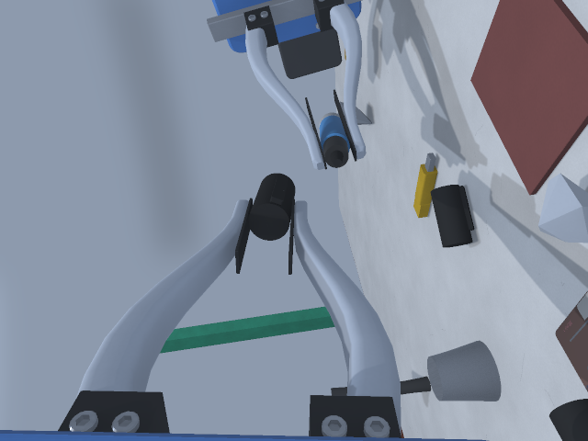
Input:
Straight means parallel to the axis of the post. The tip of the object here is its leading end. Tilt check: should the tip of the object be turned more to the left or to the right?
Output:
left

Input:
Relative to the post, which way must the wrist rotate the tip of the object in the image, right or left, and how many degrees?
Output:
Left, 2 degrees

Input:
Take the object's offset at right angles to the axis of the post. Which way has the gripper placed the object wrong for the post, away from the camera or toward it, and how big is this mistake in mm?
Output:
Away from the camera, 9.5 mm.

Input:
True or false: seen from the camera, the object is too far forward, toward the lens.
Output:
False

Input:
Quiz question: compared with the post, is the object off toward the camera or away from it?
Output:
Away from it

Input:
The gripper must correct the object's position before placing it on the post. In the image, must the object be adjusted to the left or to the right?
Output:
To the right

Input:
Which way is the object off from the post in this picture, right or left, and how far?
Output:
Left, 28.9 mm

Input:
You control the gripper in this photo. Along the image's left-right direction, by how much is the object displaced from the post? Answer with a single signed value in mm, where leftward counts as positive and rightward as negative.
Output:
+28.9 mm
